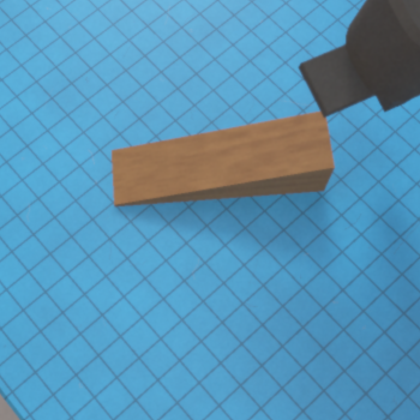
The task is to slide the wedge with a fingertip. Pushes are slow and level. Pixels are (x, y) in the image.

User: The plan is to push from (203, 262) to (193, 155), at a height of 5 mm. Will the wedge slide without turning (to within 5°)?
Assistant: No.
